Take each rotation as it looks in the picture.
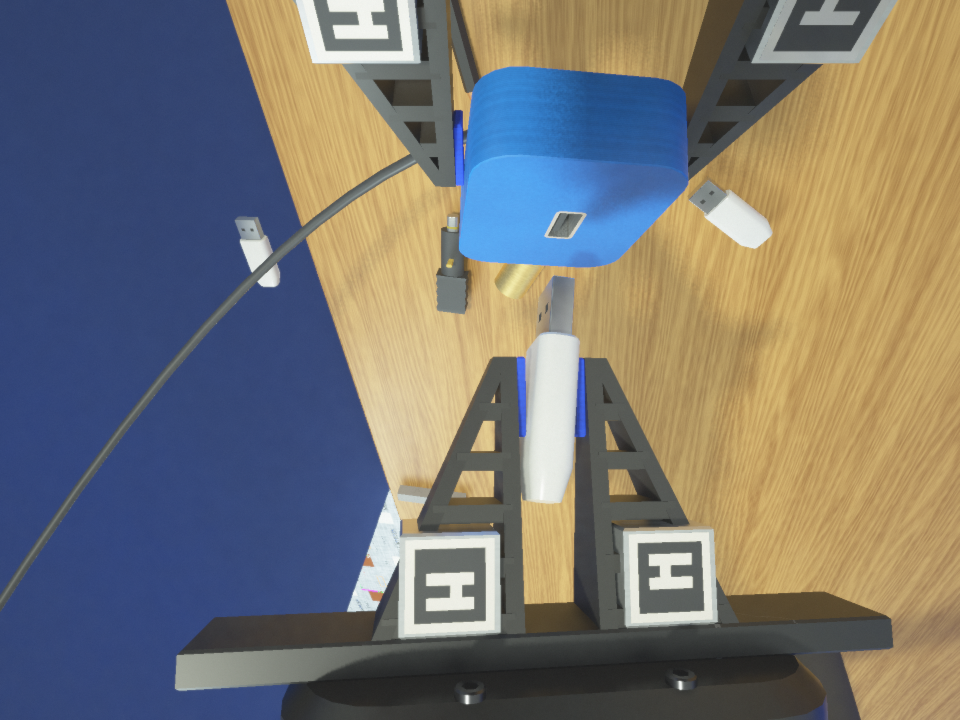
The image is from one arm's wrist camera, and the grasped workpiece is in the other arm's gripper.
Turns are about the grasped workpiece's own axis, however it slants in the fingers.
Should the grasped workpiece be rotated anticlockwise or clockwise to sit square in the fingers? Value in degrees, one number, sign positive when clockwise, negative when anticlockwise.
-1
